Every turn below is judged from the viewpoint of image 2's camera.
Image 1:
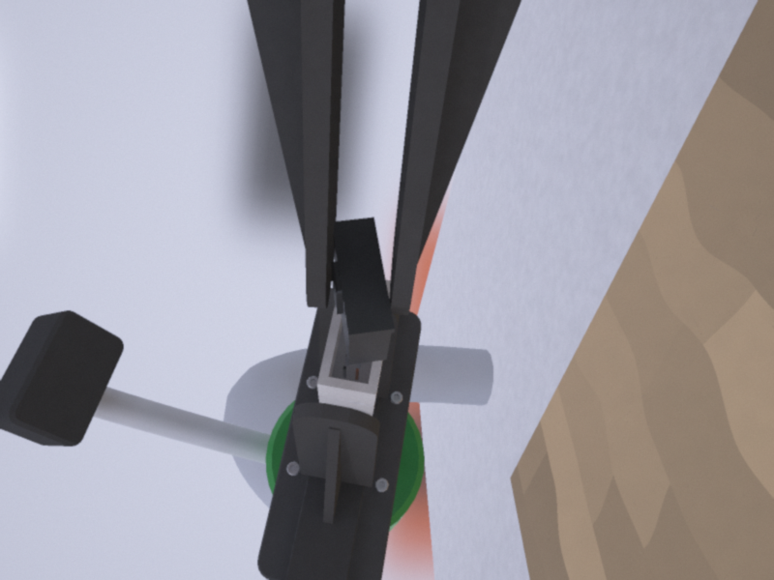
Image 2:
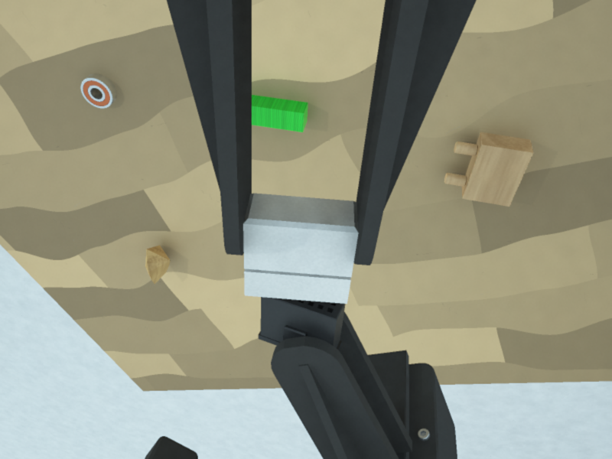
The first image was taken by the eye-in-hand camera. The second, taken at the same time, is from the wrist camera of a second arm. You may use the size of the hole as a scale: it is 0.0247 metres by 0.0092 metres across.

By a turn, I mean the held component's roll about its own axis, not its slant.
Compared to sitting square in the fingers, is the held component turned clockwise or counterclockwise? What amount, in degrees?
12.9° clockwise
